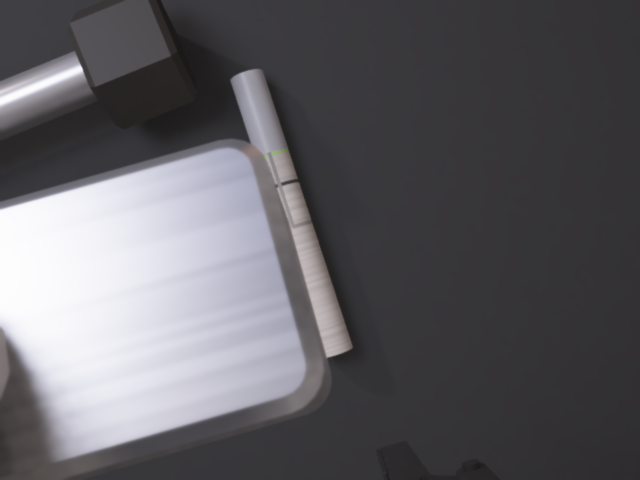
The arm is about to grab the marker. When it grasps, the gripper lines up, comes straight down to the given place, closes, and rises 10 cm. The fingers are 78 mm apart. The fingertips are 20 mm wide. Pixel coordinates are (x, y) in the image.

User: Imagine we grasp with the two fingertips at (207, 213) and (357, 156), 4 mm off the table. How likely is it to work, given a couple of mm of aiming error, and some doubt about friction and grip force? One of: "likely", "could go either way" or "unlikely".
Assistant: likely
